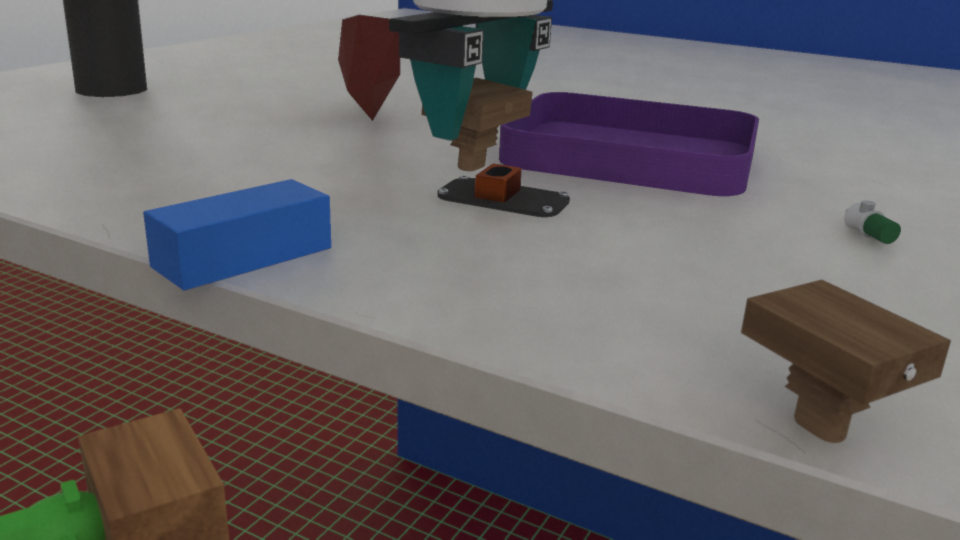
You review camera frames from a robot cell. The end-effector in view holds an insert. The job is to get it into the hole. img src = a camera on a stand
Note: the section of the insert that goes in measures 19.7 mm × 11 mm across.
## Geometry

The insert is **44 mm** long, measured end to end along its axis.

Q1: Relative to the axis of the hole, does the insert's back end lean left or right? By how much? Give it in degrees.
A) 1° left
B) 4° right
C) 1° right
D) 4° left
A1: B
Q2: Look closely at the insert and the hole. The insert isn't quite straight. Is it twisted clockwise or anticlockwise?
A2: clockwise
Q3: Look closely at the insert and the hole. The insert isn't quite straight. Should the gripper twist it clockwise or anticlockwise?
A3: anticlockwise
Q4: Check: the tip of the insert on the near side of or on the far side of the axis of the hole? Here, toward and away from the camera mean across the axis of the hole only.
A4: Near side
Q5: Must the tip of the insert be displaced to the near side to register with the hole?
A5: No
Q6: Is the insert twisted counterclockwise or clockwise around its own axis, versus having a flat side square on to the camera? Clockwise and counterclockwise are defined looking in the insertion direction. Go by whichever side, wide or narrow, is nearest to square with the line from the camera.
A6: Clockwise
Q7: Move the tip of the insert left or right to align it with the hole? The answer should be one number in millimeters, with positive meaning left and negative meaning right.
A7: -16
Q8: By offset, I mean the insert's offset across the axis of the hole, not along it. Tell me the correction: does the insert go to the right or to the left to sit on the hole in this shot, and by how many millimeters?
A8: To the right, 16 millimeters
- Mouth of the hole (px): (498, 171)
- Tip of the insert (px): (471, 166)
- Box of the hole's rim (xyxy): [485, 166, 512, 176]
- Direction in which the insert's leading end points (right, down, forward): [-0.10, 0.90, 0.42]
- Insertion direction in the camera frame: [-0.04, 0.92, 0.39]
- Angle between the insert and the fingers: 4°
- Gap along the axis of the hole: 11 mm
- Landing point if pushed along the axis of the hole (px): (470, 185)
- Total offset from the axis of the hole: 33 mm
